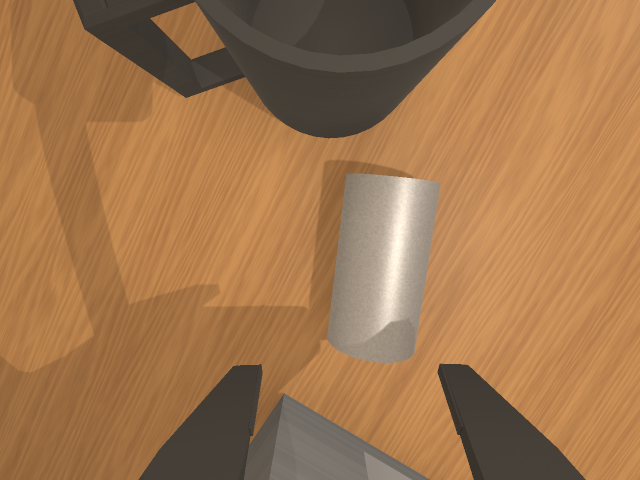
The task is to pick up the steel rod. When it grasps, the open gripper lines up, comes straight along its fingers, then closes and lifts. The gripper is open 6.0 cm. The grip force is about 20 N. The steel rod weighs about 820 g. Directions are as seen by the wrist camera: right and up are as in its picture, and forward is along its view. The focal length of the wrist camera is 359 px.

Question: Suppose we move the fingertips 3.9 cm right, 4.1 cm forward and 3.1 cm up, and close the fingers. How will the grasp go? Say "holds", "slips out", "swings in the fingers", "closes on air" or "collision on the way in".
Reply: collision on the way in

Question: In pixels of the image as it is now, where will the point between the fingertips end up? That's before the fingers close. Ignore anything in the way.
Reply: (428, 268)
